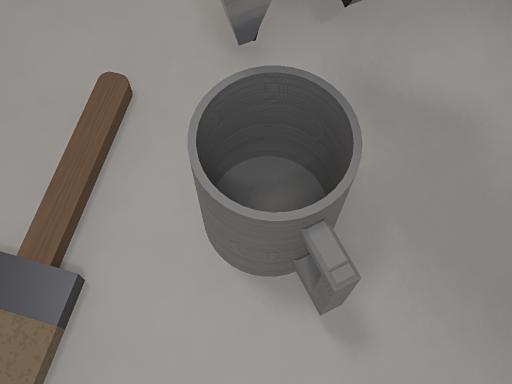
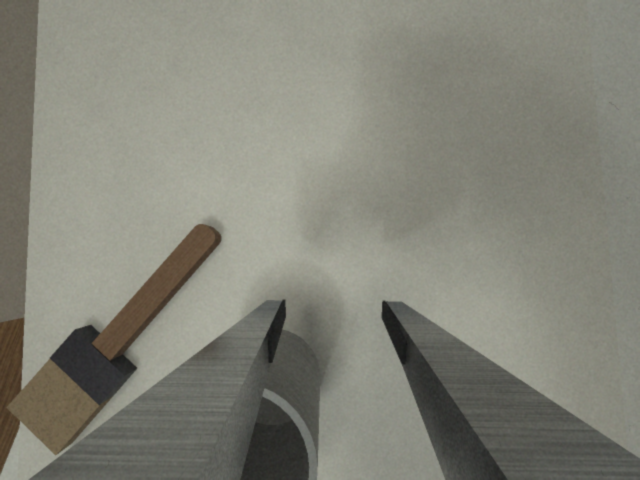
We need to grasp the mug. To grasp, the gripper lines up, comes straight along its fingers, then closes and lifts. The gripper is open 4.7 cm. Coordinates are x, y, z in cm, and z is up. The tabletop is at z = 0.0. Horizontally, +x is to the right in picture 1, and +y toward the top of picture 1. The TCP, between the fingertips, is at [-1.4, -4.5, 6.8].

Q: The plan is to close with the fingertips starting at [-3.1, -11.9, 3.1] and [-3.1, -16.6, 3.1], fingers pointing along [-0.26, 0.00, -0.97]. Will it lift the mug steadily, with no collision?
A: Yes.
